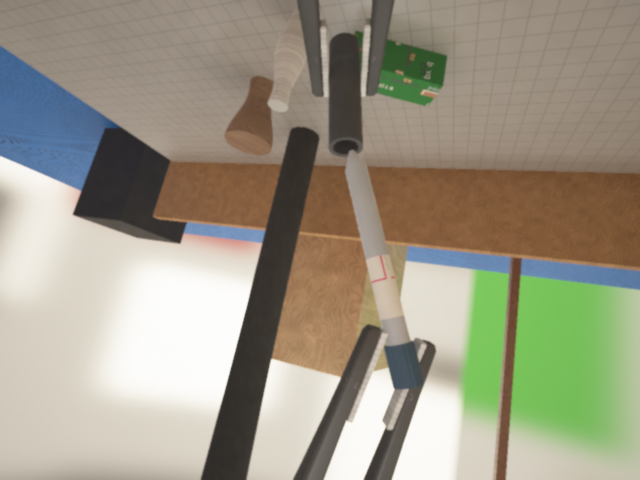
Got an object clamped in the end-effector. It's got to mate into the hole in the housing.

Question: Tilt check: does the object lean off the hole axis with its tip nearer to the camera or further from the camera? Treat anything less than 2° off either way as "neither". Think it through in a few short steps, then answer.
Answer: If it were straight, the object would be seen about 57° from end-on
It's seen about 64° from end-on
Its tail end leans 64 - 57 = 7° further from the camera, so its tip points nearer to the camera
Answer: nearer
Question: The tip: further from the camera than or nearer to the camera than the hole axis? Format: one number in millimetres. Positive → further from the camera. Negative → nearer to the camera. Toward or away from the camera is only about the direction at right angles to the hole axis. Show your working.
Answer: Tip at (351,151), hole at (345,147)
Gap along the axis ≈ 4.4 mm
Pushed straight in, it lands at (351,141)
Its miss has a component of 6.1 px nearer to the camera
Scale that way ≈ 1.51 px/mm
Offset = 6.1 / 1.51 = 4.0 mm
Answer: -4.0
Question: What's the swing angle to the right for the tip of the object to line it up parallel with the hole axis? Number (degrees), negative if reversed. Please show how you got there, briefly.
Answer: Tip at (351,151)
50 mm back along its center line: (383,281)
If it were straight, that would be at (354,281)
The difference has a component of 29.8 px to the right
At about 2.99 px/mm, that's 29.8 / 2.99 = 10.0 mm
Its tail end leans asin(10.0 / 50) = 12° that way, so its tip points to the left
Answer: 12
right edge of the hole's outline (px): (358,147)
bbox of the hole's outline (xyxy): [333, 140, 358, 154]
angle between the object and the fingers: 36°
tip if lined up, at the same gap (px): (345,157)
